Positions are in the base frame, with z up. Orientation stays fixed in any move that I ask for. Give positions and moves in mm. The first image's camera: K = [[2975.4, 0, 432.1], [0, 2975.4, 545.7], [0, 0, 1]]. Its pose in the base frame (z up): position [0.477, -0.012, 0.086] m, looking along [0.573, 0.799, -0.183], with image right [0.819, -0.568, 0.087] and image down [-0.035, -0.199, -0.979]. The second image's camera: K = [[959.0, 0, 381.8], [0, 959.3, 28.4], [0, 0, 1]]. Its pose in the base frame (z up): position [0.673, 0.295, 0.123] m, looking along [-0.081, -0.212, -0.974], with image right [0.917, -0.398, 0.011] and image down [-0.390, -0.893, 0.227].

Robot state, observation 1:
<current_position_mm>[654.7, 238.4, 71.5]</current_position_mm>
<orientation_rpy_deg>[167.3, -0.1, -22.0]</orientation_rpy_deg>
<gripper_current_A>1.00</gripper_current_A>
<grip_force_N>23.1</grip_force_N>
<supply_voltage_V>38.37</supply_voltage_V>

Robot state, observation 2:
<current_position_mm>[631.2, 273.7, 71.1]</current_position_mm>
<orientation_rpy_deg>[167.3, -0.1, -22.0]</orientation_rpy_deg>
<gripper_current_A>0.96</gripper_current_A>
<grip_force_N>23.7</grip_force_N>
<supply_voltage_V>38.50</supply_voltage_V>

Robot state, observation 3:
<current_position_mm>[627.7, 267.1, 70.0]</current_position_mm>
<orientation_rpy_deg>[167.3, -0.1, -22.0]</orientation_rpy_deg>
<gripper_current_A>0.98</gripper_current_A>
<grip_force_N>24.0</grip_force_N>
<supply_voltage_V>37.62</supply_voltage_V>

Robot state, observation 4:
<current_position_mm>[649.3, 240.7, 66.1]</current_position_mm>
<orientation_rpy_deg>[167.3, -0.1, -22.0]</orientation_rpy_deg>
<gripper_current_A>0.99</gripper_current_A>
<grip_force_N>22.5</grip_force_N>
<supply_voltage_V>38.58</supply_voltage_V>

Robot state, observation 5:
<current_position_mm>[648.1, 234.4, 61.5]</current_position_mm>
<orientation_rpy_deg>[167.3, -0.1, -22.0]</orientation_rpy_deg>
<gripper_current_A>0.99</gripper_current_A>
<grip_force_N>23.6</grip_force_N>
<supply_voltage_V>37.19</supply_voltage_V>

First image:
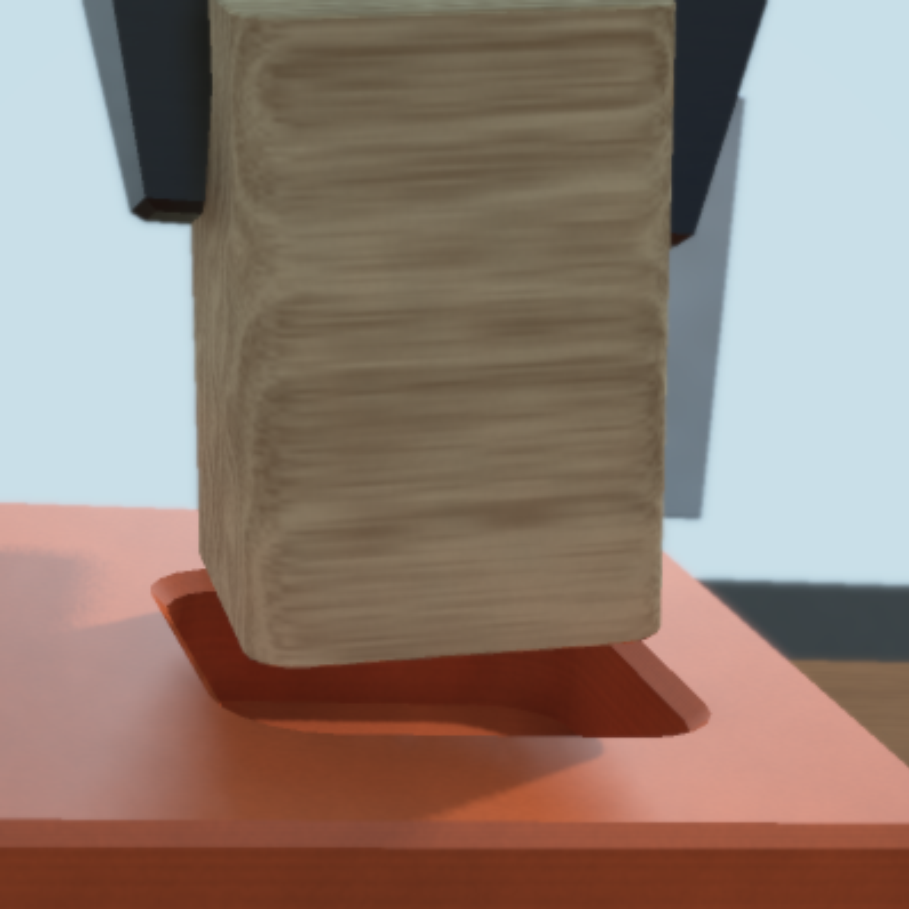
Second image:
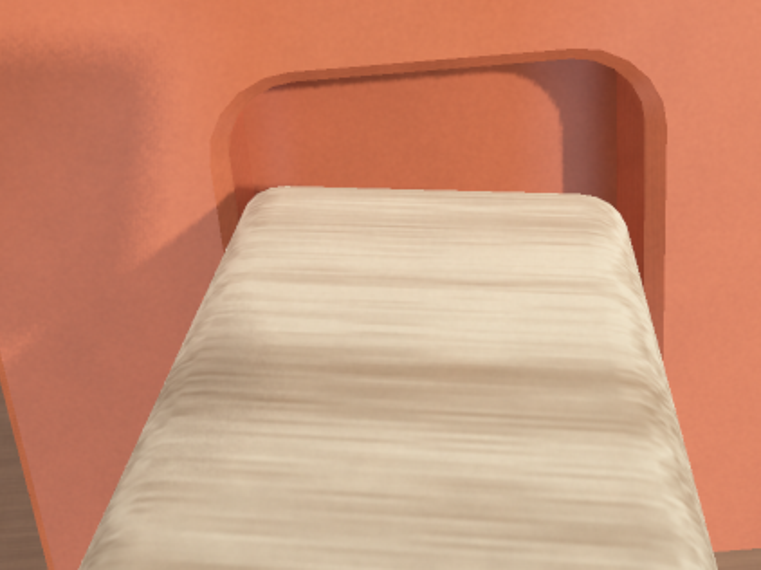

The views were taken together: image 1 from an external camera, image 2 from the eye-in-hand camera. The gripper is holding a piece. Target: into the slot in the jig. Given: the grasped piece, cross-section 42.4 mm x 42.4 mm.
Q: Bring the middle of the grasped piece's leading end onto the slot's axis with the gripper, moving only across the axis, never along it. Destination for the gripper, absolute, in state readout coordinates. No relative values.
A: [652.6, 239.1, 62.1]
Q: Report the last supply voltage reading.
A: 37.19 V
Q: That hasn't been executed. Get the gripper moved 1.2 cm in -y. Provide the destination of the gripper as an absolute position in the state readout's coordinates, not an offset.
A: [648.1, 222.4, 61.5]
